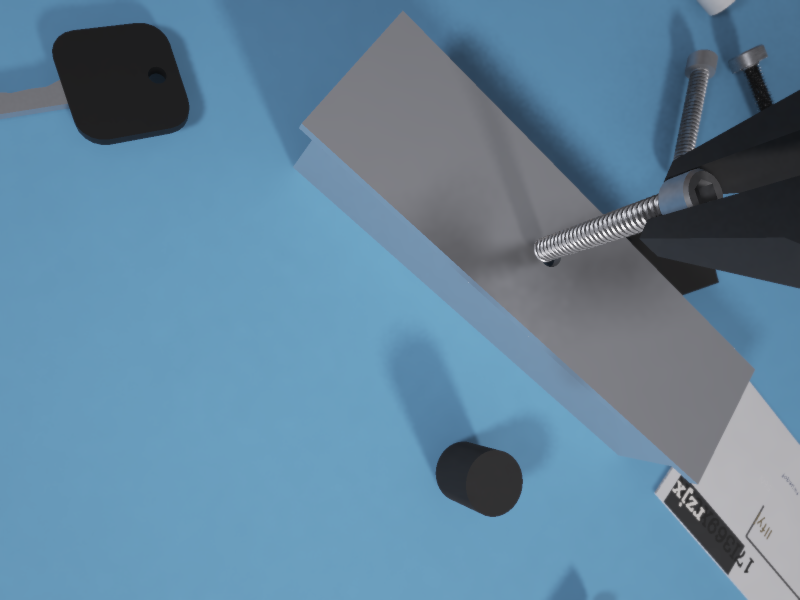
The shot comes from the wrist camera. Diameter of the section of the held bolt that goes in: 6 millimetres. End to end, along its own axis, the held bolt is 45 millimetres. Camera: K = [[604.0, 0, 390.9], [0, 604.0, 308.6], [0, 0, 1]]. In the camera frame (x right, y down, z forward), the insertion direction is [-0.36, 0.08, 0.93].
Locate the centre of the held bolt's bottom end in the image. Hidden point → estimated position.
(543, 250)

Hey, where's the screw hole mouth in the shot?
(550, 254)

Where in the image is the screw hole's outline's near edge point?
(540, 257)

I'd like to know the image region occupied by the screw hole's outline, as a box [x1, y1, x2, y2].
[539, 241, 561, 267]

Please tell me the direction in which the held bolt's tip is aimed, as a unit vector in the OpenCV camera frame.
[-0.38, 0.12, 0.92]

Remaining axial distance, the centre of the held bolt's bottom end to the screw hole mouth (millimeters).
2 mm

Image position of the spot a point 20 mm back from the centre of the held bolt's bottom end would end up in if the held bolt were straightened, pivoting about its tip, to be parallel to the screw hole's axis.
(600, 233)

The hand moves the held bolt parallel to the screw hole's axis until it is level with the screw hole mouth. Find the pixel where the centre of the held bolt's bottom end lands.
(538, 251)

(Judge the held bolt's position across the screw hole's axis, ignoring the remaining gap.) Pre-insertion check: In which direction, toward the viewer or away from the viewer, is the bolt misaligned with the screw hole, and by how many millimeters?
Toward the viewer, 3 mm

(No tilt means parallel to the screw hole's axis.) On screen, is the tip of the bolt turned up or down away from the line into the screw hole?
down

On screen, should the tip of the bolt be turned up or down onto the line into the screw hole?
up

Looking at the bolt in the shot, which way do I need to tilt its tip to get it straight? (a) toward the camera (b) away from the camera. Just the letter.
b
